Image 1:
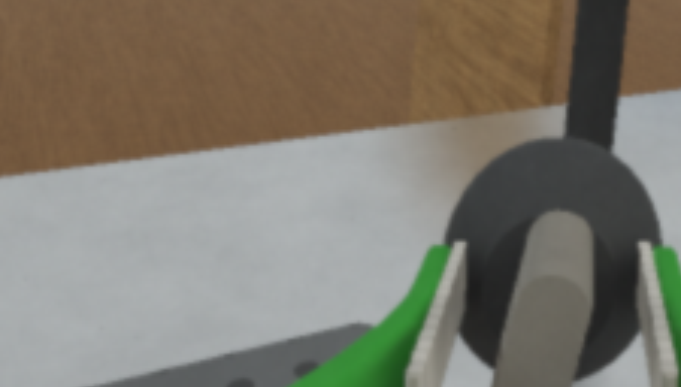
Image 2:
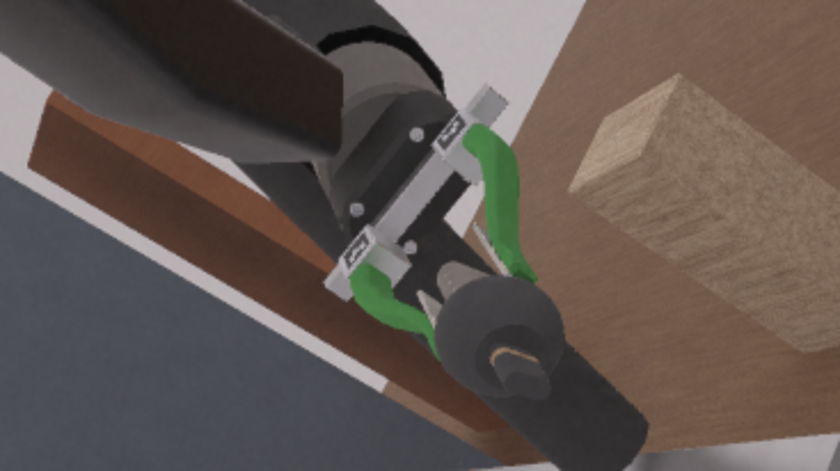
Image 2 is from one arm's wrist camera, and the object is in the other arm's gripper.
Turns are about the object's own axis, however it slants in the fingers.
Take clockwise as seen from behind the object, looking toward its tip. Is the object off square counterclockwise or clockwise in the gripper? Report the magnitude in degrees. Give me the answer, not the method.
14° clockwise
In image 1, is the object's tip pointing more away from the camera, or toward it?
Away
